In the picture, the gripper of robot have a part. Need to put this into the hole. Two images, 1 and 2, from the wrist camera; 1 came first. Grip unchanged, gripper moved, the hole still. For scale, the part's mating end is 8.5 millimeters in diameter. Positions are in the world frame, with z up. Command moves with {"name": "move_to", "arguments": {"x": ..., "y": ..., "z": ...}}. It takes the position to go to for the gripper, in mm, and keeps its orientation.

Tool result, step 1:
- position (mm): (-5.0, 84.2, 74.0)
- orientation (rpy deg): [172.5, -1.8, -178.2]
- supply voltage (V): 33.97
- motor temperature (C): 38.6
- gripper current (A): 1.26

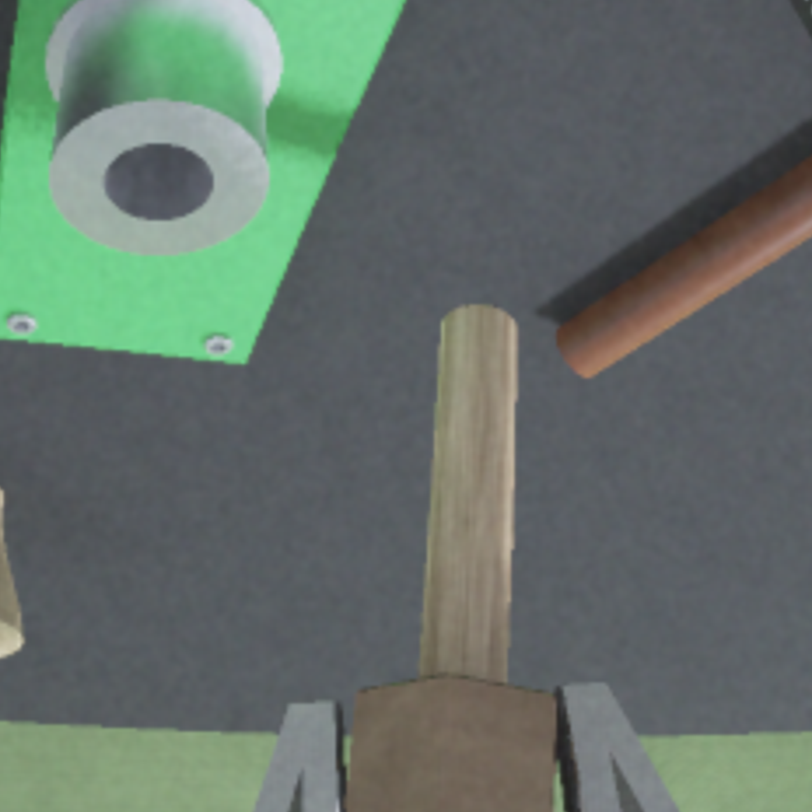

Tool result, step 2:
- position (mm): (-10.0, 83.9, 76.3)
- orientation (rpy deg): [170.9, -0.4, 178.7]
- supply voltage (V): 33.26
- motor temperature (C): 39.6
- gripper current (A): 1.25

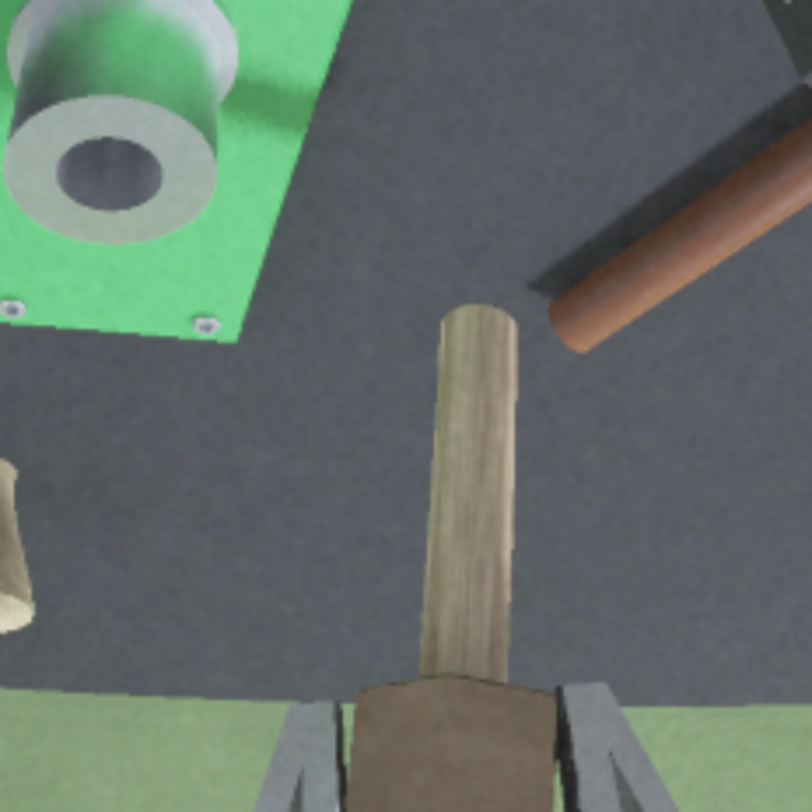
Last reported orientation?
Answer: [170.9, -0.4, 178.7]
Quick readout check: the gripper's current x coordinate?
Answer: -10.0 mm
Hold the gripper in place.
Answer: {"name": "move_to", "arguments": {"x": -10.0, "y": 83.9, "z": 76.3}}
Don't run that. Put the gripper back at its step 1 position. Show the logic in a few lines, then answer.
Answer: Now at (-10.0, 83.9, 76.3)
Move by (5.0, 0.3, -2.3)
x: -10.0 + 5.0 = -5.0
y: 83.9 + 0.3 = 84.2
z: 76.3 - 2.3 = 74.0
Final answer: {"name": "move_to", "arguments": {"x": -5.0, "y": 84.2, "z": 74.0}}
